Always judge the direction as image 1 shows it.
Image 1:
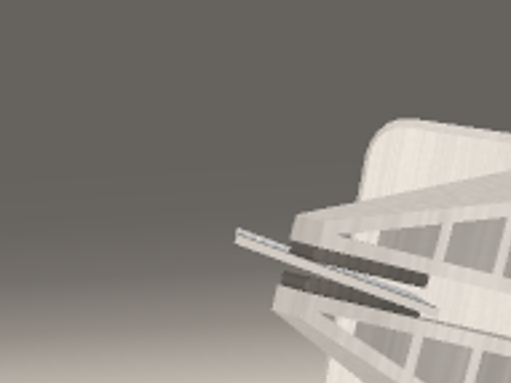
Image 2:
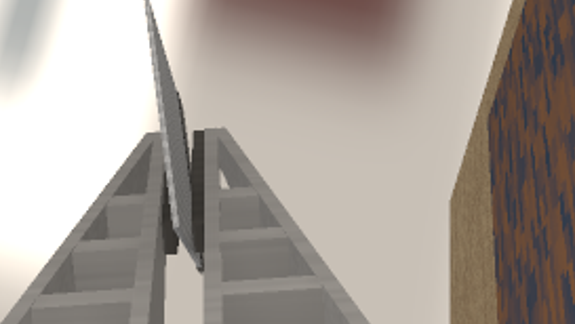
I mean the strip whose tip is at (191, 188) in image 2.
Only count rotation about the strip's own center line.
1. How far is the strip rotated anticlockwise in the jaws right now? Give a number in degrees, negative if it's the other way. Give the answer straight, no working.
-6.1
